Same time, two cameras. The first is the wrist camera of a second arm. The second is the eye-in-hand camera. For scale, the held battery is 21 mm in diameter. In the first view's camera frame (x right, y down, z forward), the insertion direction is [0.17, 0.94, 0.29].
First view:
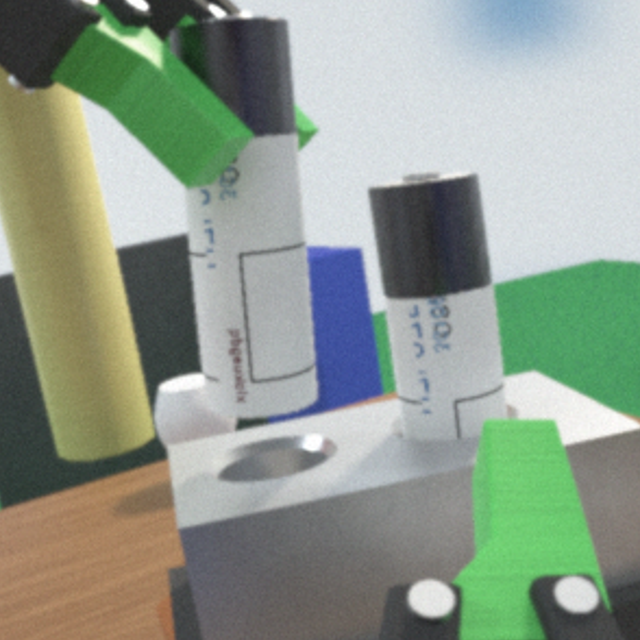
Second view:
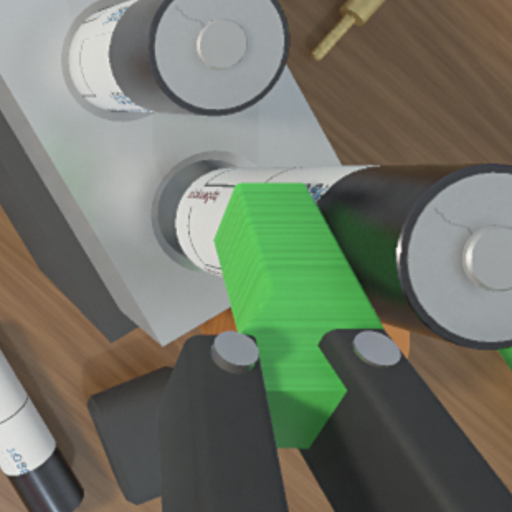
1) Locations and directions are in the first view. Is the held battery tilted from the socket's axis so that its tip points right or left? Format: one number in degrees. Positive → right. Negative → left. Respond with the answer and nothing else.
-5

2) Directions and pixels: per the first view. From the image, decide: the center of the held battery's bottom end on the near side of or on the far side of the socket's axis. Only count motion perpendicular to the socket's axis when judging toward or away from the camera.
Far side

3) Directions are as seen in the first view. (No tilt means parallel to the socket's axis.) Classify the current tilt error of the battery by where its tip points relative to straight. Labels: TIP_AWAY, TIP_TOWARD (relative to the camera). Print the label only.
TIP_AWAY
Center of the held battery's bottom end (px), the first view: [261, 401]
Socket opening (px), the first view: [271, 457]
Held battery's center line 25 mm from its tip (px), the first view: [250, 270]
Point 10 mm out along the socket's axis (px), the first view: [262, 407]
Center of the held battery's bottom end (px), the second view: [229, 222]
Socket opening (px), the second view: [213, 212]
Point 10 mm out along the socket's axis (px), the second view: [233, 219]
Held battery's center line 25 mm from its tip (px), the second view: [293, 230]
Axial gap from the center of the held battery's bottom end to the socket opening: 10.8 mm
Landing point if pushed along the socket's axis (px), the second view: [207, 214]
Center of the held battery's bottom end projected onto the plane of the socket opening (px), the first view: [271, 455]

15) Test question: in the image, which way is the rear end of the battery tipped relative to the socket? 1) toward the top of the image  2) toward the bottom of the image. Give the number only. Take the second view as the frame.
1

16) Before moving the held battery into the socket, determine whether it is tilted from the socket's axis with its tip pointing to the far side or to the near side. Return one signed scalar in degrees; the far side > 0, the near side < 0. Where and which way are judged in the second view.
2

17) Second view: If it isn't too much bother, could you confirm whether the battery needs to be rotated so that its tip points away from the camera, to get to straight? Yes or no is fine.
No
